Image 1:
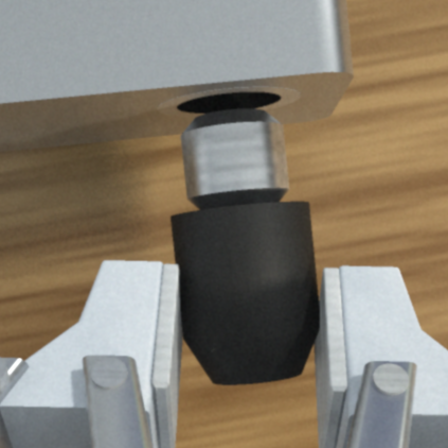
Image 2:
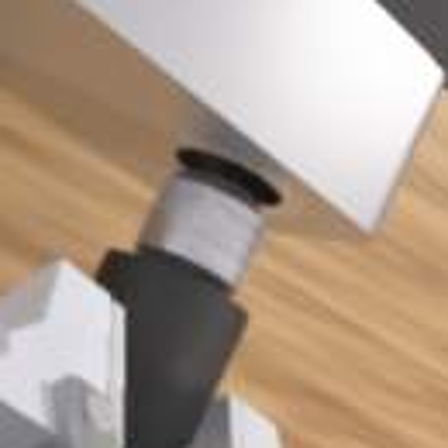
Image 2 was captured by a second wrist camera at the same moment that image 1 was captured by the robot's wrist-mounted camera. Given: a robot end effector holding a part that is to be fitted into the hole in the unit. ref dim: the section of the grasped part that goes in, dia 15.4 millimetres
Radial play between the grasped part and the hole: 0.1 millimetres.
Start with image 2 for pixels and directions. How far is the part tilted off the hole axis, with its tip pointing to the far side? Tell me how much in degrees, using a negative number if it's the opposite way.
-0.2
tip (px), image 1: [230, 116]
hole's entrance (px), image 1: [229, 102]
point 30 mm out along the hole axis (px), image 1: [249, 303]
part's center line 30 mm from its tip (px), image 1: [250, 316]
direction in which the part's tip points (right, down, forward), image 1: [-0.10, -0.99, -0.04]
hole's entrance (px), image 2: [228, 177]
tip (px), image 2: [222, 190]
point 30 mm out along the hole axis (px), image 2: [132, 381]
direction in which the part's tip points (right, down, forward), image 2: [0.42, -0.90, 0.06]
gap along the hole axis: 1.9 mm
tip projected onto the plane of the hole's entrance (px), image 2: [228, 177]
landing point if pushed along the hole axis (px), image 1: [229, 102]

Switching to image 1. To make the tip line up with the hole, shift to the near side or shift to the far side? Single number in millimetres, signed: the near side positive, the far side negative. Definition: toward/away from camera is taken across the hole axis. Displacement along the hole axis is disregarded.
0.0
